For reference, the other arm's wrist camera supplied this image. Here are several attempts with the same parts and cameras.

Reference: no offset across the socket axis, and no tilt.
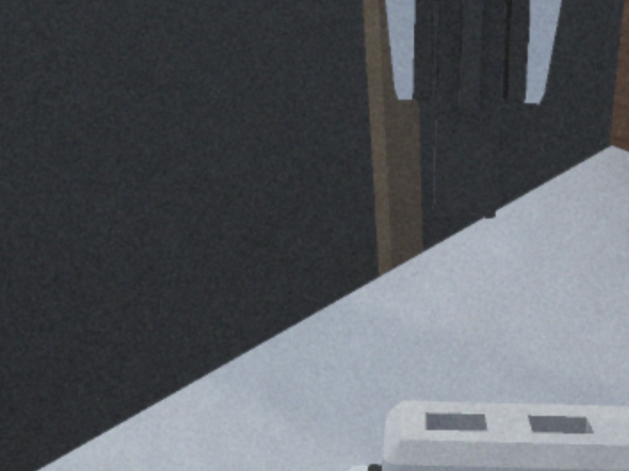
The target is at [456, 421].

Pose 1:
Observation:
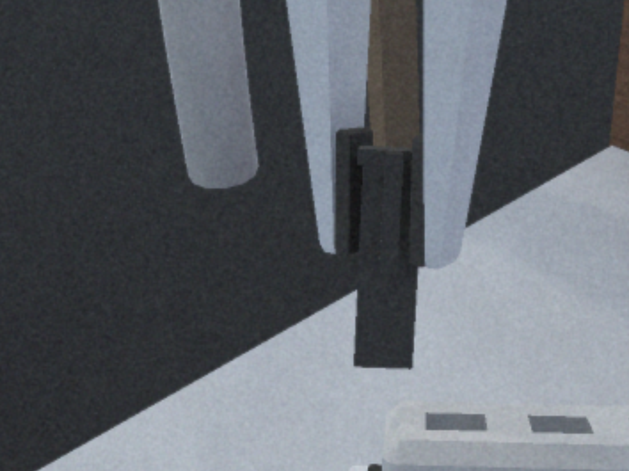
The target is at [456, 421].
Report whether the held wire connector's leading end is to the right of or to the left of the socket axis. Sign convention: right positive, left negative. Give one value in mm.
-10
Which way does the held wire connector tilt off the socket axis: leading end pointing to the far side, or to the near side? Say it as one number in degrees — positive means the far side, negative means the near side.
-1
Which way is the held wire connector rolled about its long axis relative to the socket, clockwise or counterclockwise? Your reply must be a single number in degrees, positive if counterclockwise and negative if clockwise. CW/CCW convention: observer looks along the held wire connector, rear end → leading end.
2
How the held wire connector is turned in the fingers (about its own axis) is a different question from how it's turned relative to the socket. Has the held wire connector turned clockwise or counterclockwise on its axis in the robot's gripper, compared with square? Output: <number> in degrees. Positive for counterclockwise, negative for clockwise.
30
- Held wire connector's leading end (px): [383, 362]
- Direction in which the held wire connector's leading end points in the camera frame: [-0.06, 0.99, 0.12]

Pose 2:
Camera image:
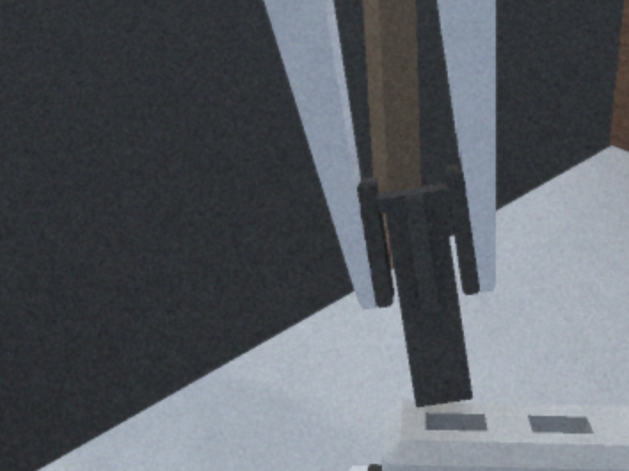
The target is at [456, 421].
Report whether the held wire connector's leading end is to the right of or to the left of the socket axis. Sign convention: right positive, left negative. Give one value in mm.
-2
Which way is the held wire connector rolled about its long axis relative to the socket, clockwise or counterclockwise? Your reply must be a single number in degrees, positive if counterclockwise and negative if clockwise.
2
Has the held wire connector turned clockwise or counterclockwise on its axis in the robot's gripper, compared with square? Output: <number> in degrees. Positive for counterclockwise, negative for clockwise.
2
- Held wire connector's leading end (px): [443, 397]
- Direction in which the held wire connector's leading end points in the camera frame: [0.15, 0.98, 0.15]

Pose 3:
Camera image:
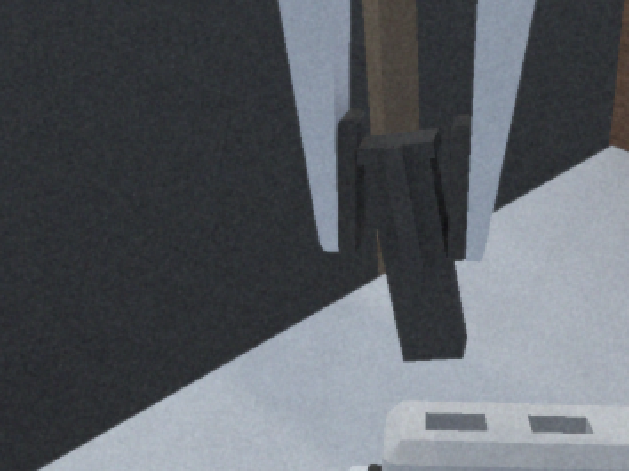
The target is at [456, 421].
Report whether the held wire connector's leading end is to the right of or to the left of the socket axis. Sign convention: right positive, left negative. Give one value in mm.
-3
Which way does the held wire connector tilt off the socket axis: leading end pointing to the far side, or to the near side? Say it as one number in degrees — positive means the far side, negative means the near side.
11
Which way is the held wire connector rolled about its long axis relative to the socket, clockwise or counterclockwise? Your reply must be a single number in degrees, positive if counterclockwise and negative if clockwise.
-10
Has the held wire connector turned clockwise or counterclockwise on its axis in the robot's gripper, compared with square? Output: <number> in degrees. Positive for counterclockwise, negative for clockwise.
-3
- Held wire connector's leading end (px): [436, 351]
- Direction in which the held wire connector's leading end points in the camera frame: [0.16, 0.93, 0.33]

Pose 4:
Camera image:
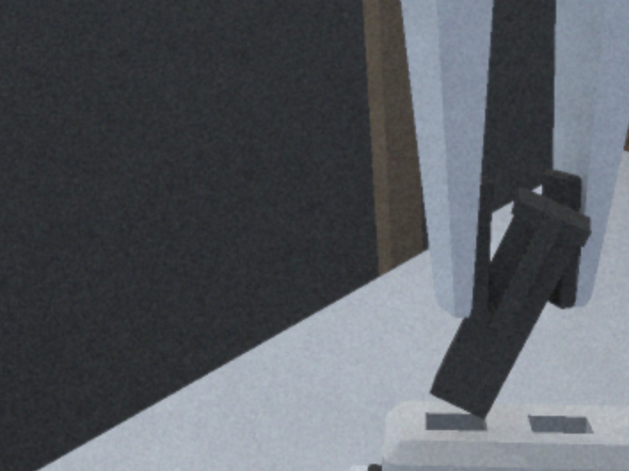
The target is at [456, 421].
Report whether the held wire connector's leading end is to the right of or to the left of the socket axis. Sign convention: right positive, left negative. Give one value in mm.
0
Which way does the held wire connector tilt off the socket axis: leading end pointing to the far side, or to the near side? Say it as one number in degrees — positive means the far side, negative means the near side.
12
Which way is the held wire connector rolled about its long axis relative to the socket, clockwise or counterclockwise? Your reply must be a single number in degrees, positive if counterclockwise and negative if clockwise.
-9
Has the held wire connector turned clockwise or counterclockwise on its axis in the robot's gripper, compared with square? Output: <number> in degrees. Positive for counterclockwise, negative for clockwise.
-32
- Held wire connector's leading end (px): [459, 397]
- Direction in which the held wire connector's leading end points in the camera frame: [-0.38, 0.86, 0.34]

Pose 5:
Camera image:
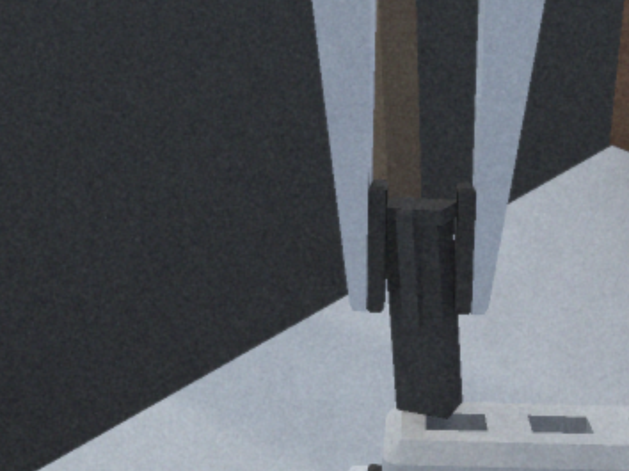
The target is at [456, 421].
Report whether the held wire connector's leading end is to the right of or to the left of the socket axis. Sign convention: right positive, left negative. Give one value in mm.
-4
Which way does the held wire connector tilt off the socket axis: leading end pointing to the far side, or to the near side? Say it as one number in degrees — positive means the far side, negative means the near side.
4
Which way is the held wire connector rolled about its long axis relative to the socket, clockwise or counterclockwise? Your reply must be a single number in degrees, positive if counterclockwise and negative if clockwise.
-26
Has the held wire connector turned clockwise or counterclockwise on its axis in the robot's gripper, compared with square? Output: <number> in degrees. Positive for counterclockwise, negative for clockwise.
-26
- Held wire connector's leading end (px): [429, 407]
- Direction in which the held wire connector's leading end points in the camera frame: [0.06, 0.97, 0.22]
